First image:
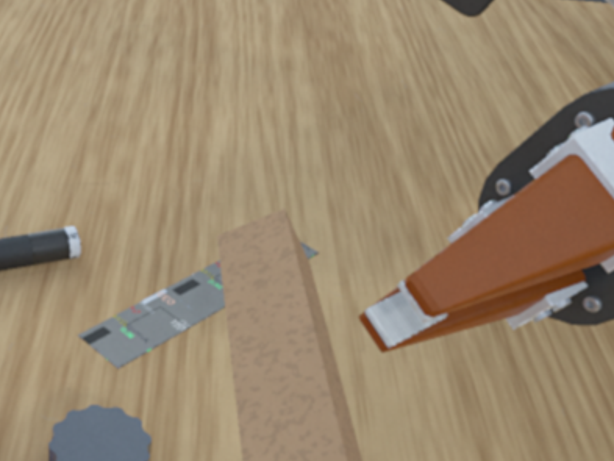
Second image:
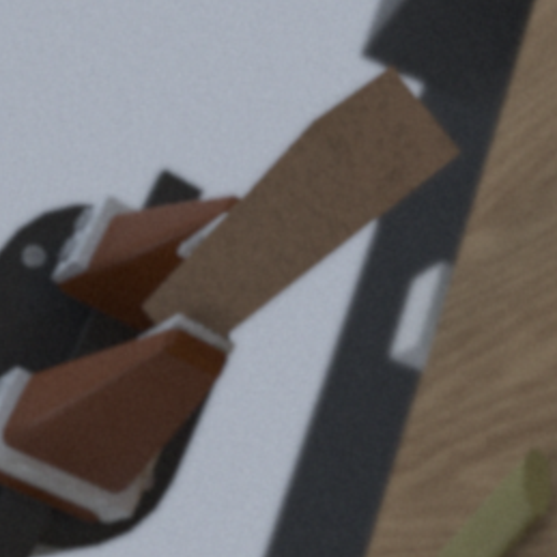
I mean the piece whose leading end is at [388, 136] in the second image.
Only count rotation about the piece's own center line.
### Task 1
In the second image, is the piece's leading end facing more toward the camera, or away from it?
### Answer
Toward

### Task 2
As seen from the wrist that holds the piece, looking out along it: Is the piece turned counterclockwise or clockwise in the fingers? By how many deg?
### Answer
27° counterclockwise

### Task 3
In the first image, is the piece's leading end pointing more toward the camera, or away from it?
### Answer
Away
